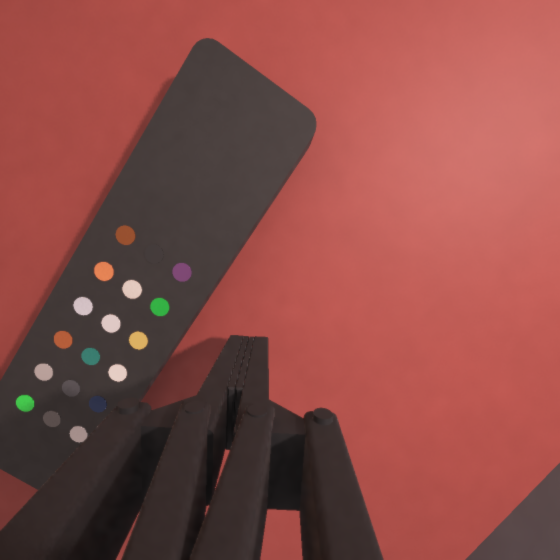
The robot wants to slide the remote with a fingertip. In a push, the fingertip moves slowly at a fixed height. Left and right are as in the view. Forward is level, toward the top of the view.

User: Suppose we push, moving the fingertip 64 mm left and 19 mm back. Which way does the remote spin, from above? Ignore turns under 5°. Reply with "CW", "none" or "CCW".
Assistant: CW
